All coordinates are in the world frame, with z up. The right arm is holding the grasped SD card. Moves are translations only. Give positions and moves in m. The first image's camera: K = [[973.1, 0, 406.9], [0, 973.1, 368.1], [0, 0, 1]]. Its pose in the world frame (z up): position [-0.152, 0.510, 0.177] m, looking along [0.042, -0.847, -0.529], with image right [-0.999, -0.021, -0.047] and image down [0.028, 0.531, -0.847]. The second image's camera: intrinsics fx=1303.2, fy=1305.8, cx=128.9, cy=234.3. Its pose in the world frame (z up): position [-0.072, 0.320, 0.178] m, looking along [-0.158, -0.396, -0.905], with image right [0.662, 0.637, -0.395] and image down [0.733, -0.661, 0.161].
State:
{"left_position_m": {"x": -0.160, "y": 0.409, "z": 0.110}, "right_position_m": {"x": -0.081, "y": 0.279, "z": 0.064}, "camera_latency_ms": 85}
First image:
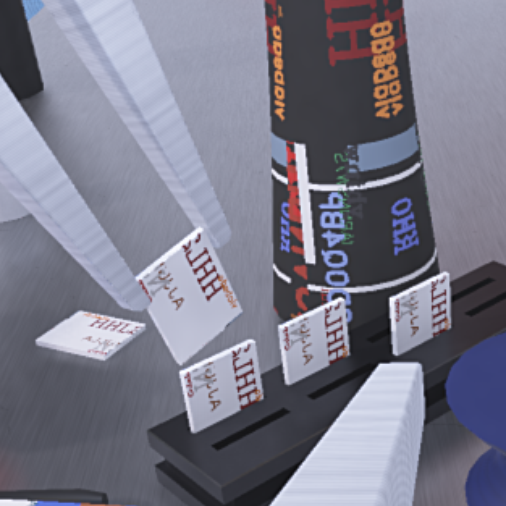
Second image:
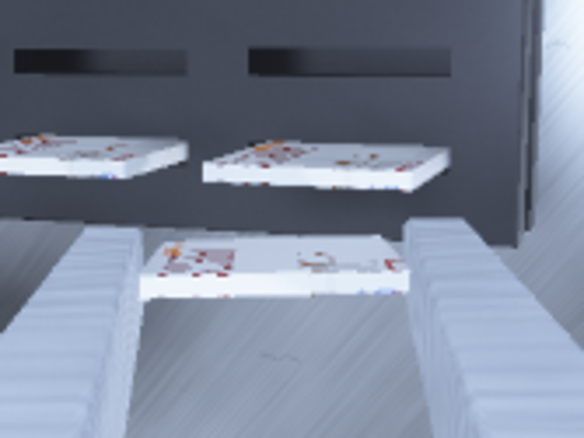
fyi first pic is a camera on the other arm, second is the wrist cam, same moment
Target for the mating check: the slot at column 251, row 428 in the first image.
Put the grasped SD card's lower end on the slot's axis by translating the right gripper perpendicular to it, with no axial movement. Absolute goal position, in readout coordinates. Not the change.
{"x": -0.093, "y": 0.295, "z": 0.064}
